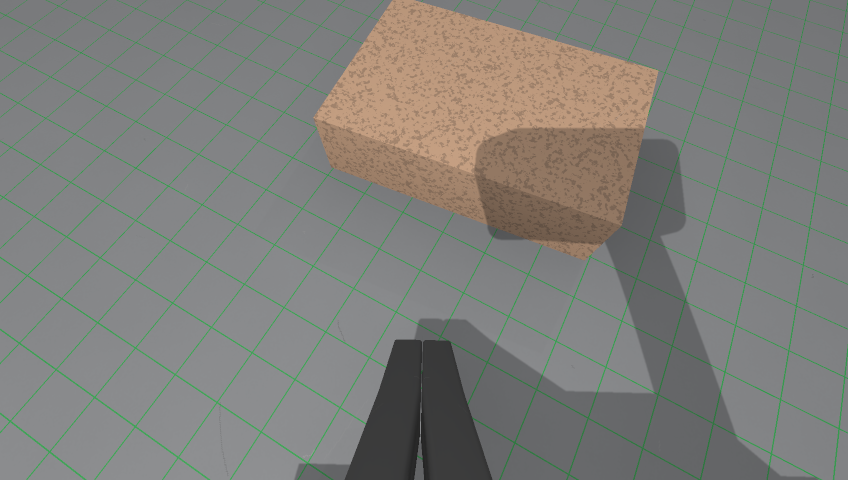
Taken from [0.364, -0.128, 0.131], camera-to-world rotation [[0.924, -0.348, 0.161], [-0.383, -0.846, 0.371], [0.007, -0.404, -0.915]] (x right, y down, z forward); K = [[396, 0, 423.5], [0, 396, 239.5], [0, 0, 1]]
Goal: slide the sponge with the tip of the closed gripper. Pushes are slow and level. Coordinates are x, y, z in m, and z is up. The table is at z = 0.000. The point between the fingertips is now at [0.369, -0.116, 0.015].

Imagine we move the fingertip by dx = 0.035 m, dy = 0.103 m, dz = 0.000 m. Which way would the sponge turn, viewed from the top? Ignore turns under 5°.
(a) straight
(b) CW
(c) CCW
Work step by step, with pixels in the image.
The push goes from [422, 363] to [404, 75].
In the image, it goes mostly up.
The center of mass is at [485, 121].
The push's line passes left of the center of mass.
Pushing up, left of the center of mass, turns it clockwise.
Answer: b
